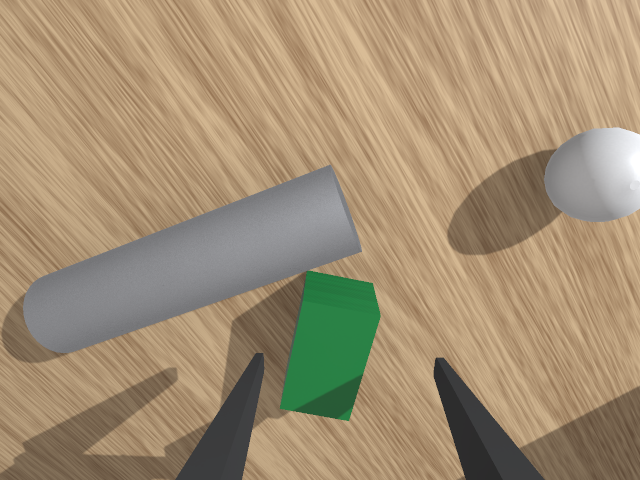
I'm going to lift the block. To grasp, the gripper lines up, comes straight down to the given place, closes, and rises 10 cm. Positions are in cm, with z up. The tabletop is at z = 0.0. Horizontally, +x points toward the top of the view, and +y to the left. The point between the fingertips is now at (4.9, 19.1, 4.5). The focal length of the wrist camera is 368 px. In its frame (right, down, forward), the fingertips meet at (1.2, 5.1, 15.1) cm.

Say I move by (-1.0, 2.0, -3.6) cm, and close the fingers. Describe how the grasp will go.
It's held firmly, and lifts cleanly.

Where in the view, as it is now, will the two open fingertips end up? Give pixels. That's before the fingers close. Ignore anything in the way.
(237, 330) and (373, 333)

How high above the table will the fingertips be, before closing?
0.9 cm
